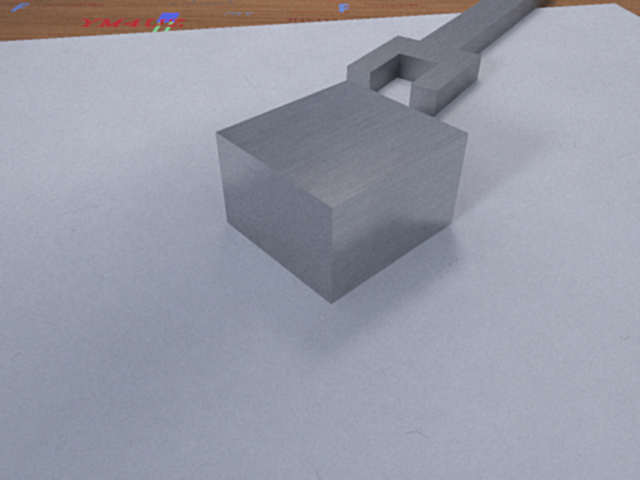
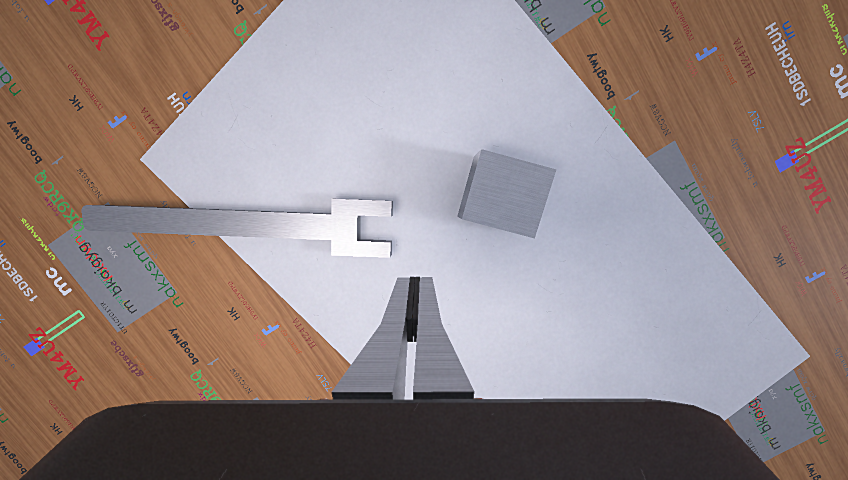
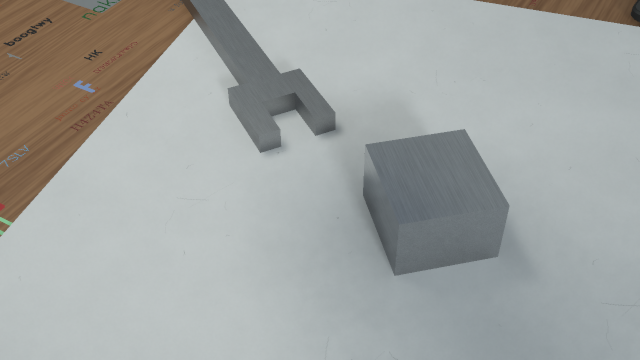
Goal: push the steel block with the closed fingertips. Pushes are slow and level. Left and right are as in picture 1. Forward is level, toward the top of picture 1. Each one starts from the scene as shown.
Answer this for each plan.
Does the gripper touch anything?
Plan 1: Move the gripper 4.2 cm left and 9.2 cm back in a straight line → No
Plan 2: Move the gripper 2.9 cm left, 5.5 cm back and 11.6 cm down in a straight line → No
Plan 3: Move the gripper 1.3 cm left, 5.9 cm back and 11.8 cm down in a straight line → Yes
